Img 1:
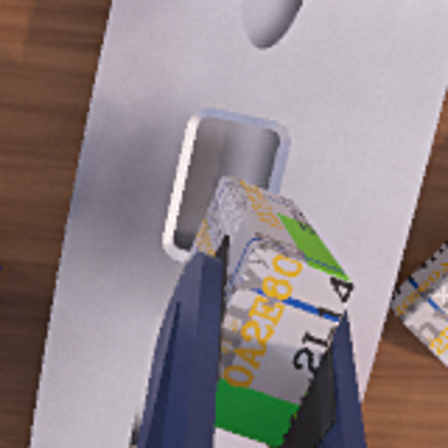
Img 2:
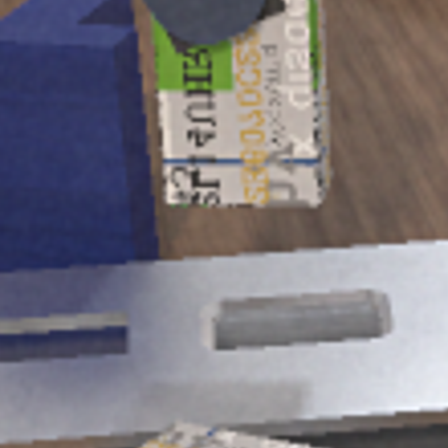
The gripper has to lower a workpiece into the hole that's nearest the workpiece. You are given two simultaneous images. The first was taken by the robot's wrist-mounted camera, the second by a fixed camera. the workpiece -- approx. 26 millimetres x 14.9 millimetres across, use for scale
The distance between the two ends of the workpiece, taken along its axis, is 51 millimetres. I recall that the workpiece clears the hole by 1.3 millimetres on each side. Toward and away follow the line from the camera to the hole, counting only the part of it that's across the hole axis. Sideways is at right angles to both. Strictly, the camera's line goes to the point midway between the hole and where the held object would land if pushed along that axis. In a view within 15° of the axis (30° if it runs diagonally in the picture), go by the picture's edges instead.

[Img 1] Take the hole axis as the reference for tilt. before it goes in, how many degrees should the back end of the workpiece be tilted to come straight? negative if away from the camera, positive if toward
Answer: -2°
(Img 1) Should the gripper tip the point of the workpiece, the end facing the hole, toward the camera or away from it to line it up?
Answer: Toward the camera
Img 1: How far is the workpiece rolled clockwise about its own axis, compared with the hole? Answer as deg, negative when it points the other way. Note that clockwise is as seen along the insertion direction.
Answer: 10
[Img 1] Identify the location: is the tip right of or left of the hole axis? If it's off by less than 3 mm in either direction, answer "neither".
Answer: left
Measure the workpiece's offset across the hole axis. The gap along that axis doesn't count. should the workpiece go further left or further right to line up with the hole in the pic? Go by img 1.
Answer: further right
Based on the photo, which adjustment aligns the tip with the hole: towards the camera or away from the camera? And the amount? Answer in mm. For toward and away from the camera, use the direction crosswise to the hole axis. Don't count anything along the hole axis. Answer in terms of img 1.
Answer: towards, 5 mm
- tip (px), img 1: [233, 252]
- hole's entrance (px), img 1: [226, 191]
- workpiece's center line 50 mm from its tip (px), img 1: [267, 348]
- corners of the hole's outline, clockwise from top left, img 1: [200, 115], [283, 132], [252, 265], [170, 250]
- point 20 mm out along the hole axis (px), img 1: [238, 215]
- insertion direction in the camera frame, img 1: [-0.19, -0.25, 0.95]
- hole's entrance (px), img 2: [296, 319]
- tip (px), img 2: [249, 190]
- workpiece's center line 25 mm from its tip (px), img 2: [240, 46]
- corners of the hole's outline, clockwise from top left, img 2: [211, 305], [376, 293], [383, 333], [213, 346]
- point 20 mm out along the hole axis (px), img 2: [288, 210]
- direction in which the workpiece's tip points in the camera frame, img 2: [0.01, 0.90, 0.43]
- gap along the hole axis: 24 mm
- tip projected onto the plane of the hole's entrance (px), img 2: [260, 321]
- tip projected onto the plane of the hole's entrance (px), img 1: [219, 220]
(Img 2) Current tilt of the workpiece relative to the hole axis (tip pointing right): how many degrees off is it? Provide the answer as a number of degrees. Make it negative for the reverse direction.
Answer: -1
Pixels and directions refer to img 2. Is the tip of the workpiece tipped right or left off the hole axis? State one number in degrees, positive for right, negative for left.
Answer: -1
